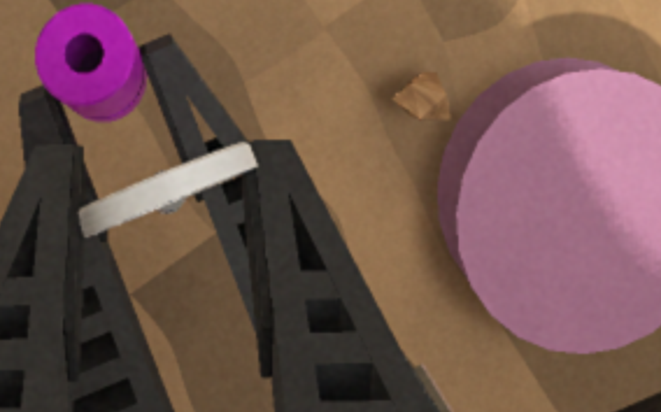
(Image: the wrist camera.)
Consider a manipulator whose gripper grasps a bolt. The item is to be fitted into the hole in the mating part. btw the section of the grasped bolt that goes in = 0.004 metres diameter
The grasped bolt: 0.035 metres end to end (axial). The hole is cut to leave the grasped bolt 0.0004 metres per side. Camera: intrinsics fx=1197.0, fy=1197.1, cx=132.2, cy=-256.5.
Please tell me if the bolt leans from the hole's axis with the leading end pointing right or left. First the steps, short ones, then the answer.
Leading end at [166, 195]
30 mm back along its center line: [167, 187]
If it were straight, that would be at [147, 183]
The difference has a component of 19.9 px right
At about 10.96 px/mm, that's 19.9 / 10.96 = 1.8 mm
Its tail end leans asin(1.8 / 30) = 3° that way, so its leading end points left
So: left
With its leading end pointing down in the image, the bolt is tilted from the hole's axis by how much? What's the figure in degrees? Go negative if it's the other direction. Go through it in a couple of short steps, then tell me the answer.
Leading end at [166, 195]
30 mm back along its center line: [167, 187]
If it were straight, that would be at [147, 183]
The difference has a component of 4.0 px down in the image
At about 11.7 px/mm, that's 4.0 / 11.7 = 0.3 mm
Its tail end leans asin(0.3 / 30) = 1° that way, so its leading end points up in the image
So: -1
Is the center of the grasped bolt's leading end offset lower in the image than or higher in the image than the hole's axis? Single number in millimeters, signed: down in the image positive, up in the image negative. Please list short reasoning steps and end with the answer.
Leading end at [166, 195], hole at [83, 53]
Gap along the axis ≈ 3.0 mm
Pushed straight in, it lands at [168, 196]
Its miss has a component of 143.7 px down in the image
Scale that way ≈ 8.75 px/mm
Offset = 143.7 / 8.75 = 16.4 mm
So: 16.4
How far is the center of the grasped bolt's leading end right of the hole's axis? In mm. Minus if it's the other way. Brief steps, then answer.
Leading end at [166, 195], hole at [83, 53]
Gap along the axis ≈ 3.0 mm
Pushed straight in, it lands at [168, 196]
Its miss has a component of 84.9 px right
Scale that way ≈ 8.34 px/mm
Offset = 84.9 / 8.34 = 10.2 mm
So: 10.2
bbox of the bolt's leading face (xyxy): [150, 177, 183, 213]
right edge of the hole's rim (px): [103, 53]
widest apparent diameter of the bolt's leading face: 36 px
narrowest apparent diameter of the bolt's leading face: 33 px
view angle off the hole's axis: 11°
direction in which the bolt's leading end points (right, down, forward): [0.03, 0.37, 0.93]
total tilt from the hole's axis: 4°
